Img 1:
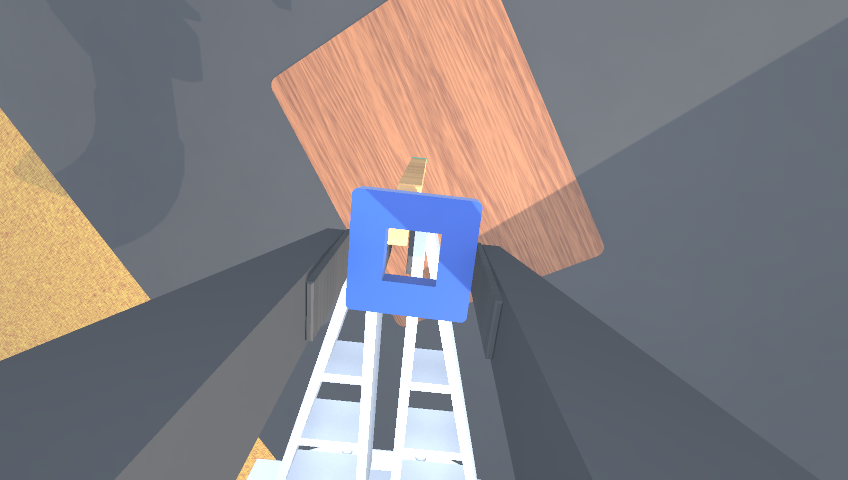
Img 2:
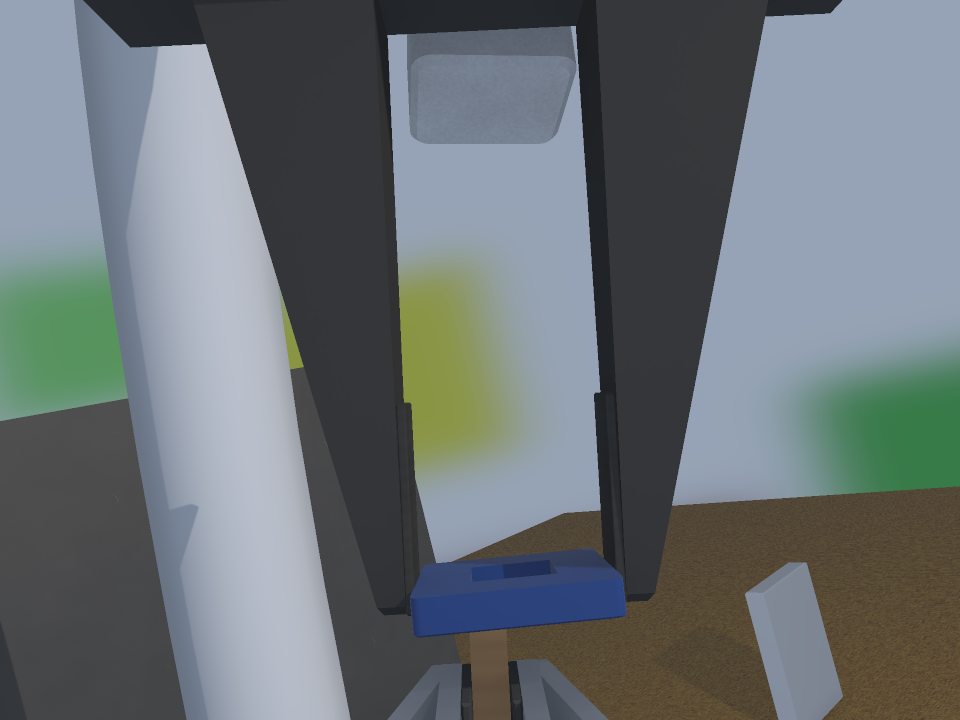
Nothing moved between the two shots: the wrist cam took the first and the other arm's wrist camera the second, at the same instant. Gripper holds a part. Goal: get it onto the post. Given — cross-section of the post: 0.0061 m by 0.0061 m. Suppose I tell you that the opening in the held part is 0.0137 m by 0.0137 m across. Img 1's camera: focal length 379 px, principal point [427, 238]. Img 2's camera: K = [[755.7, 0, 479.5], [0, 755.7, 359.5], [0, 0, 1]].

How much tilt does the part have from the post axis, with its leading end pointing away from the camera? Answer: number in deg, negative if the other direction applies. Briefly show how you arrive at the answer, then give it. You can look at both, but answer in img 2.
If it were straight, the part would be seen about 74° from end-on
It's seen about 78° from end-on
Its tail end leans 78 - 74 = 4° away from the camera, so its leading end points towards the camera
So: -4

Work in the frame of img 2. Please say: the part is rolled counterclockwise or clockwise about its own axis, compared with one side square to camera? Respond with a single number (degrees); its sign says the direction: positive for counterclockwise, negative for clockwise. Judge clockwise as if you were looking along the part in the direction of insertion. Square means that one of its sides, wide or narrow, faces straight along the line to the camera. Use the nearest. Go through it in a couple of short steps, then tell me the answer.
Across its leading end, its midline runs from [420, 614] to [610, 595]
Square to the camera, that would run from [420, 613] to [610, 596]
So it's rolled about 2° counterclockwise
So: 2

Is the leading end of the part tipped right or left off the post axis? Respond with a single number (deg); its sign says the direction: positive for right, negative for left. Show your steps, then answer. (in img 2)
Leading end at [515, 604]
10 mm back along its center line: [509, 543]
If it were straight, that would be at [512, 543]
The difference has a component of 2.6 px left
At about 6.04 px/mm, that's 2.6 / 6.04 = 0.4 mm
Its tail end leans asin(0.4 / 10) = 2° that way, so its leading end points right
So: 2

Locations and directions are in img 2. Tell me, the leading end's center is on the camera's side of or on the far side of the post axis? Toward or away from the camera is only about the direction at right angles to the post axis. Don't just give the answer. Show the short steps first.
Img 2: leading end at [515, 604], post at [486, 611]
Img 1: leading end at [413, 251], post at [396, 234]
Let g be the gap along the axis, d the offset away from img 2's camera, and s the offset to the right in img 2
s ≈ 4.8 mm
In img 2 it looks 0.7 mm out along the axis: 0.96 g + 0.28 d - 0.01 s = 0.7
In img 1 it looks 3.0 mm out along the axis: 0.31 g - 0.93 d - 0.18 s = 3.0
Solving: g = 1.8 mm, d = -3.5 mm
So: camera's side

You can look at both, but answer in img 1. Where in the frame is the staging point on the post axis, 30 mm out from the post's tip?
[381, 281]

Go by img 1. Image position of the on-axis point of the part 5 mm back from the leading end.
[411, 257]

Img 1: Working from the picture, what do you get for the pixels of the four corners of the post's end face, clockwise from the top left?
[387, 224], [407, 226], [405, 244], [386, 242]

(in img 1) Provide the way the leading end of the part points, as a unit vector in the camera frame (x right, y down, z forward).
[0.05, -0.23, 0.97]

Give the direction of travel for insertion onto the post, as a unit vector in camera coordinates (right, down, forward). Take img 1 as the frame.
[0.02, -0.30, 0.95]

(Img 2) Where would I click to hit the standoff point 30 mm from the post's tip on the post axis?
[477, 433]

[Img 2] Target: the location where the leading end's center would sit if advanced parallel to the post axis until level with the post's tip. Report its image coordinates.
[516, 616]

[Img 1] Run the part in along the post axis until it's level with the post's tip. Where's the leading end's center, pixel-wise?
[413, 249]

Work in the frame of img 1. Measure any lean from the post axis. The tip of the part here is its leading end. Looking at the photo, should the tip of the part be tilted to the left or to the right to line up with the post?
To the left.

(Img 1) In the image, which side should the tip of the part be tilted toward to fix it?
Left
